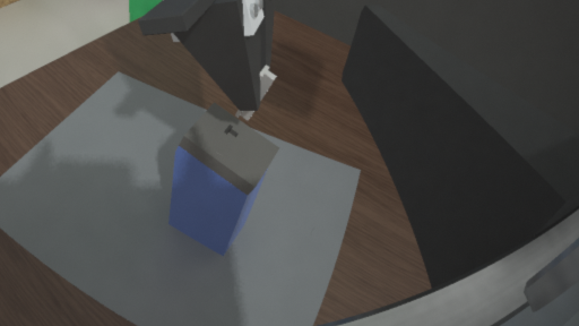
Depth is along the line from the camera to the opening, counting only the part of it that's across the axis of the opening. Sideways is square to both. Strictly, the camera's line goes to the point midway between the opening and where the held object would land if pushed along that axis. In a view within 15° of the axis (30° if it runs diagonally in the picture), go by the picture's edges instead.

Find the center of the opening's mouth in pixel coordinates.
[232, 131]
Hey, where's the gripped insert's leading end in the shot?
[243, 115]
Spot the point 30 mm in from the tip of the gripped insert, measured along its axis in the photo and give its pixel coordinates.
[261, 85]
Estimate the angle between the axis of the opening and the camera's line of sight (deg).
40.0 deg
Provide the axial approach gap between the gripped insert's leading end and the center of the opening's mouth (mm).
20 mm
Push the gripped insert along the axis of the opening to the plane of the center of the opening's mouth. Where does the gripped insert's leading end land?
[231, 134]
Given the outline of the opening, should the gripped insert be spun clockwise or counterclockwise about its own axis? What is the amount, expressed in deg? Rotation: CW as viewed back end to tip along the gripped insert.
Can't tell exactly from this view: probably between 14.0 deg clockwise and 15.0 deg counterclockwise. I'd look again from closer, or from another side.
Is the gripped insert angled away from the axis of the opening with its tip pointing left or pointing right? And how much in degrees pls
Right, 0.7 deg
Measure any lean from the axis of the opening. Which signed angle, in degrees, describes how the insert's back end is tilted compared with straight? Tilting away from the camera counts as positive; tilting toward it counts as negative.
-8.4°
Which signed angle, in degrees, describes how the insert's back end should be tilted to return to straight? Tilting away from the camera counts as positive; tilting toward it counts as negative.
+8.4°
